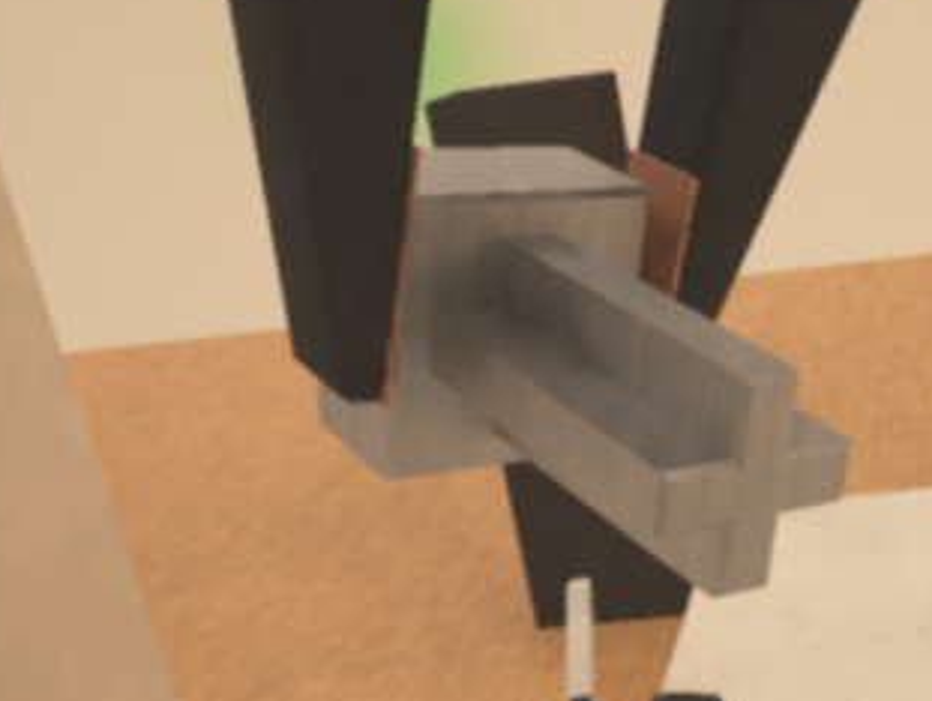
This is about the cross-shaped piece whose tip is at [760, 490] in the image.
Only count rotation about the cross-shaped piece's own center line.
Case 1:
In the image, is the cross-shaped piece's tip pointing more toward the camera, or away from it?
Toward
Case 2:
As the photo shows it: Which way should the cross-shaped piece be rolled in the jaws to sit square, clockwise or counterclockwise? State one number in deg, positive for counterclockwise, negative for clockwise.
-6.6
